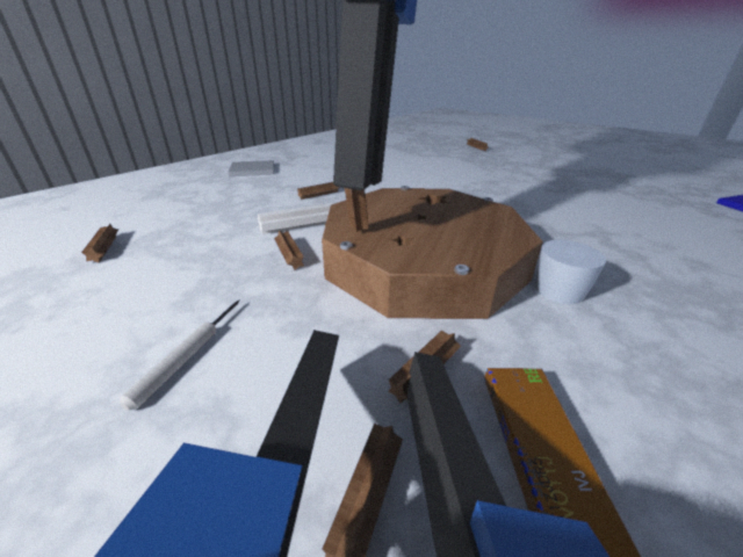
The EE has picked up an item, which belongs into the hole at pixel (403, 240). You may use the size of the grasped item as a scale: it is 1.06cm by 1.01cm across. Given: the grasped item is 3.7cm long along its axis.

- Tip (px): [360, 226]
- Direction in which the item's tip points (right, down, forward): [0.08, 0.72, 0.69]
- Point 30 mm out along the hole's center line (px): [407, 184]
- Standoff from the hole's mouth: 3 mm
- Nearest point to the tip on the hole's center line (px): [403, 234]
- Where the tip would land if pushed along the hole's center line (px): [360, 231]
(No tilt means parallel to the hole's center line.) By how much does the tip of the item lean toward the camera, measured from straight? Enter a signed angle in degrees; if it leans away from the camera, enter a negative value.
-10.9°
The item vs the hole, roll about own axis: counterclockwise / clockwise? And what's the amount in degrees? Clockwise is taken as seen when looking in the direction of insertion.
Unclear from this view: somewhere between 21.0° clockwise and 8.0° counterclockwise. I'd look again from closer, or from another side.
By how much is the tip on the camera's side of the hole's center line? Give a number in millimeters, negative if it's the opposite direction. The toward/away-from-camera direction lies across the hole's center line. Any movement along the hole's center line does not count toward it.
-9
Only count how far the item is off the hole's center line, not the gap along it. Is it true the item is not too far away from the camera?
No
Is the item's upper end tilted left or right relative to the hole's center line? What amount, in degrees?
4.9° left
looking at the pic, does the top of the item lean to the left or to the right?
left
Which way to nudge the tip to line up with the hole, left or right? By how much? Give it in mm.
23 mm right
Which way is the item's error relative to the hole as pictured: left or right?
Left
